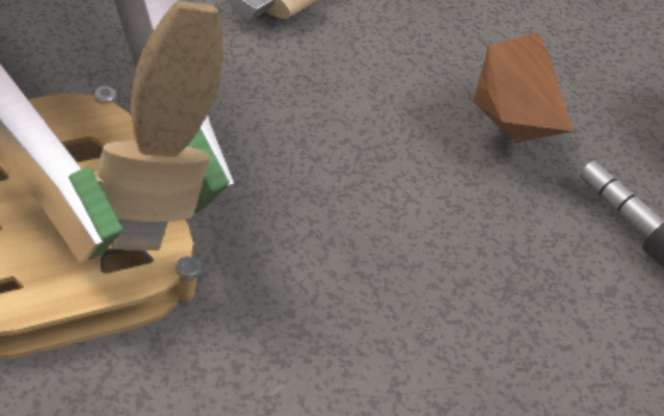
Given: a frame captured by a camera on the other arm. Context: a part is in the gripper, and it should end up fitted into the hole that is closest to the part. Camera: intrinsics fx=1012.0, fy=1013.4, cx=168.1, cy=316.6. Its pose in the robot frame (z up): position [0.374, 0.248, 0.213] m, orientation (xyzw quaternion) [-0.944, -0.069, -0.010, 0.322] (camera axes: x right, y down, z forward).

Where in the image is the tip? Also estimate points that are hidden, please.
(133, 242)

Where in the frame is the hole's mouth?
(124, 257)

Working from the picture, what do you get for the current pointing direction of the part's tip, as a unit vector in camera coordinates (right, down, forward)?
[-0.23, 0.75, 0.62]

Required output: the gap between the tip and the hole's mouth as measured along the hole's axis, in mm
7.1 mm

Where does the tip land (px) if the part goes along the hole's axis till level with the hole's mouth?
(132, 260)

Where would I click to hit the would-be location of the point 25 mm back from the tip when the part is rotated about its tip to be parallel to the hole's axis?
(137, 172)

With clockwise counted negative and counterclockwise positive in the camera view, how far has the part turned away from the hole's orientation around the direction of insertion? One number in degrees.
-8°

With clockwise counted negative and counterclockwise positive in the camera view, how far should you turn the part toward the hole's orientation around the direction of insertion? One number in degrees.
+8°

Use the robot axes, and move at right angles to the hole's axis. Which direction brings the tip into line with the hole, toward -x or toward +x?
-x

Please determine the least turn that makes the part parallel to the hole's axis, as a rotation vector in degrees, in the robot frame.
[14, -8, 0]

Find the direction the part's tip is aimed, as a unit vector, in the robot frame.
[-0.15, -0.24, -0.96]

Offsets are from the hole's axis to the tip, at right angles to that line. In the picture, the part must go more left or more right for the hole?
More left

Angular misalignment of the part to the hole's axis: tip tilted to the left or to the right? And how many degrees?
Left, 10 degrees

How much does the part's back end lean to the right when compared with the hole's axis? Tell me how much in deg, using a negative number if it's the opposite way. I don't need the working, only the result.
10

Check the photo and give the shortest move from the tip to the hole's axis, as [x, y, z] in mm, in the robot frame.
[-2.4, 0.7, 0.0]

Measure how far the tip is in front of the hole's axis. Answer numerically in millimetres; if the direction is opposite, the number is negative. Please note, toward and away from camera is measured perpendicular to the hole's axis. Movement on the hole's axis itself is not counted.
1.0

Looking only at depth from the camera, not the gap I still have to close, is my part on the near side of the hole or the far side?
It's on the near side.

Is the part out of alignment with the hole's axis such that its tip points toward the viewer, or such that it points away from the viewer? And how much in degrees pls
Toward, 13 degrees

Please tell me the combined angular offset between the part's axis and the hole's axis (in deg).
16 degrees
